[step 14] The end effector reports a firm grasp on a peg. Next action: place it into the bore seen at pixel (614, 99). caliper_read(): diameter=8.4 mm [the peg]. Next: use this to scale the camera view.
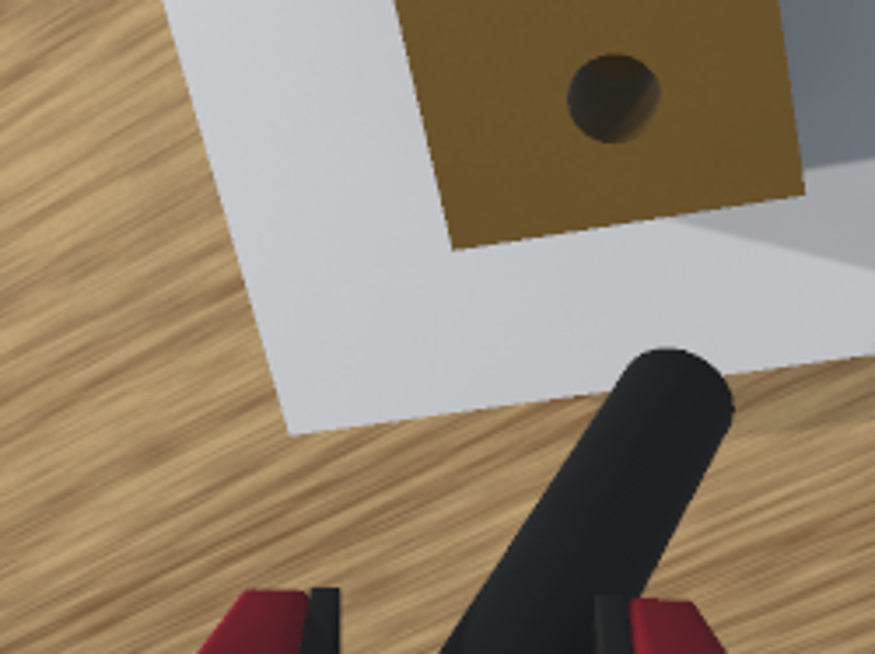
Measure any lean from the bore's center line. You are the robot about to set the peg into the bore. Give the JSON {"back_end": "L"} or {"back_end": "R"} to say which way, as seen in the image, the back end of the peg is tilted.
{"back_end": "L"}
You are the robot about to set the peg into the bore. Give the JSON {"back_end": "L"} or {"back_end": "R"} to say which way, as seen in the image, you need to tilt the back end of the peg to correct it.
{"back_end": "R"}
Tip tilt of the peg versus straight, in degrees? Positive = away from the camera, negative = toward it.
-4°
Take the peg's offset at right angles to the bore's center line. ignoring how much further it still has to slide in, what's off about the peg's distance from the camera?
it's too far
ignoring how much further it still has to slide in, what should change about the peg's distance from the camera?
make it closer
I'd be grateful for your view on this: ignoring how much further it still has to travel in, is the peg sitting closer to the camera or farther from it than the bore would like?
farther
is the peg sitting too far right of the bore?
yes
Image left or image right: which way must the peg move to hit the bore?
Image left
